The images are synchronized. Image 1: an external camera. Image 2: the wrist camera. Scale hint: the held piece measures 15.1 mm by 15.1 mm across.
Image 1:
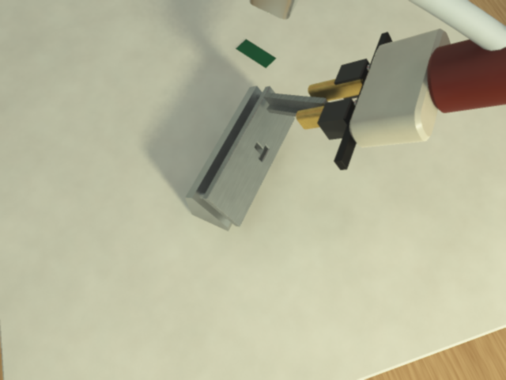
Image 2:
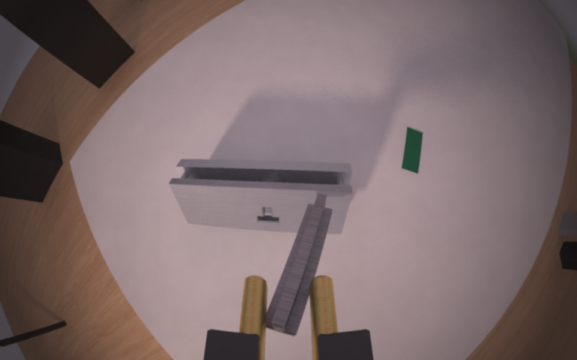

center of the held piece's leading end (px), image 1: [268, 100]
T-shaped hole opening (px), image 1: [261, 149]
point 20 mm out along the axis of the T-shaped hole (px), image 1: [276, 149]
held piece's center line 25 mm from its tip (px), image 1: [286, 102]
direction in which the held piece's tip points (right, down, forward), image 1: [-0.58, -0.25, 0.78]
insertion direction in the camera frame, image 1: [-0.70, -0.04, 0.72]
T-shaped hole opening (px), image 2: [267, 215]
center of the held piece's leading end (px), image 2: [321, 202]
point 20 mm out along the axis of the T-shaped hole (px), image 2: [263, 238]
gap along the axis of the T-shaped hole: 0.0104 m
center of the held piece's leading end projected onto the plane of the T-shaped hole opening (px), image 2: [320, 190]
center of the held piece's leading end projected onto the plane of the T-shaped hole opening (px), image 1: [260, 101]
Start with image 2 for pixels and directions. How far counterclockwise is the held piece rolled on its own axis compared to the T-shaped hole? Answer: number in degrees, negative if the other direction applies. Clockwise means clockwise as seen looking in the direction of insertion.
-1
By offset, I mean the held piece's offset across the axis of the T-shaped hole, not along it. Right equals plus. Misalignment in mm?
33.7 mm
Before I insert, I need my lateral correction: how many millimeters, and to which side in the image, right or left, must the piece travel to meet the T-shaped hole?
33.7 mm, left
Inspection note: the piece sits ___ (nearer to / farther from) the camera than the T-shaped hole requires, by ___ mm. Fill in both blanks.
Nearer to, 28.5 mm
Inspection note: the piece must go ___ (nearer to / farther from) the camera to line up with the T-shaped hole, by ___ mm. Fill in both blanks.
Farther from, 28.5 mm
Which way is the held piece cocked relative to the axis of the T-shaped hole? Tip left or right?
right
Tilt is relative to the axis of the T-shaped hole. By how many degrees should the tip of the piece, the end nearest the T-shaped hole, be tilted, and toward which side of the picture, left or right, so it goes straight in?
14° to the left
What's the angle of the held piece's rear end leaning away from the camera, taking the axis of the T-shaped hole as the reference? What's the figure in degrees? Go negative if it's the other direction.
1
